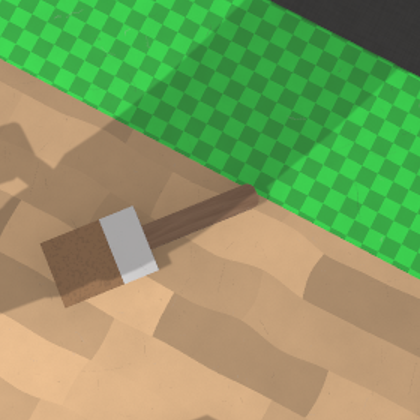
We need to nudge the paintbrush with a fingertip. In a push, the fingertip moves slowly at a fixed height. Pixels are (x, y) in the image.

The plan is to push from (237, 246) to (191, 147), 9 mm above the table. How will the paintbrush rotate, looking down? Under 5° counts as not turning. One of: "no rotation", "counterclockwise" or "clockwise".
counterclockwise
